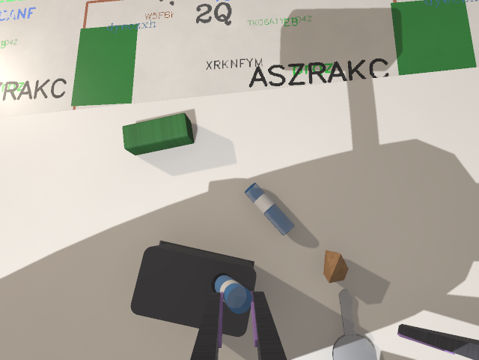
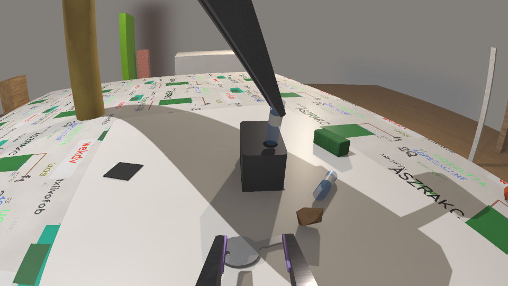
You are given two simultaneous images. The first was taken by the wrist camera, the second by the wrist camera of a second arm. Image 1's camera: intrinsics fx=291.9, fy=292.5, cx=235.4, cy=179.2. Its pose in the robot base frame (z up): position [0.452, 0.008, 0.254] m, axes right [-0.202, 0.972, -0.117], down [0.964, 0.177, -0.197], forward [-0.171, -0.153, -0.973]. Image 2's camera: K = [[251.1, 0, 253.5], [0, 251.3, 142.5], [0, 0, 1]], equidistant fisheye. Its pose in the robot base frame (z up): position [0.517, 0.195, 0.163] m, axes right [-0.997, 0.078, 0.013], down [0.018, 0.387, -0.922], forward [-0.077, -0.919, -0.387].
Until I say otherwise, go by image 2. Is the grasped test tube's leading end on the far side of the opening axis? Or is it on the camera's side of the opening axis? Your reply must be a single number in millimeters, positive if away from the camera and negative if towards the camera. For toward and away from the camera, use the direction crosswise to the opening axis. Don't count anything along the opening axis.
-0.6
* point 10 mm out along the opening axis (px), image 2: (270, 134)
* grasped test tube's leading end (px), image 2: (271, 141)
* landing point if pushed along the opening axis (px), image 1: (224, 284)
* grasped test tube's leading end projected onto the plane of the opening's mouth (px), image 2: (271, 144)
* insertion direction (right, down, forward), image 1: [0.00, 0.17, 0.98]
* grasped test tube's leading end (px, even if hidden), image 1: (224, 285)
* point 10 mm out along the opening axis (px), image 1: (222, 288)
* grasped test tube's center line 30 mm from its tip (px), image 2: (276, 114)
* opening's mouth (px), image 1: (222, 285)
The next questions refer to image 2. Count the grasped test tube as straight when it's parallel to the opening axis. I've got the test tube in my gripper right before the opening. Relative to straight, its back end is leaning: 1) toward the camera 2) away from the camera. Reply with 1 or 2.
1
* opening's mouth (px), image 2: (270, 144)
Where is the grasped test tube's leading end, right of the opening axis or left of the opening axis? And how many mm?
right, 0.8 mm
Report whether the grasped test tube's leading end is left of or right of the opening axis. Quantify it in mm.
right, 0.8 mm
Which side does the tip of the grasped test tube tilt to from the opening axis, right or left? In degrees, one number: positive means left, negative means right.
5.3
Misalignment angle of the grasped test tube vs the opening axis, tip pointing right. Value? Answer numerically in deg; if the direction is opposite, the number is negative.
-5.3
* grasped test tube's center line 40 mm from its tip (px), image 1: (238, 298)
